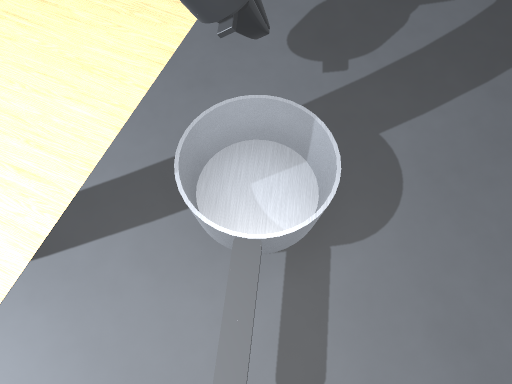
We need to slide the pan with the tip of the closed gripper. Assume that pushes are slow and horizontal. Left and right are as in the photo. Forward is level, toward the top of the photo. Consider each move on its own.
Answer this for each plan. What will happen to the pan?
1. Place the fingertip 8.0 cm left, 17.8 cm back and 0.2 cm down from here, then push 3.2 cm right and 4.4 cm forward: It slides, and turns clockwise by about 25° (seen from above).
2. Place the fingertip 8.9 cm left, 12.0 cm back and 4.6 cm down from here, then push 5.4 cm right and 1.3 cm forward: It slides, and turns clockwise by about 15° (seen from above).
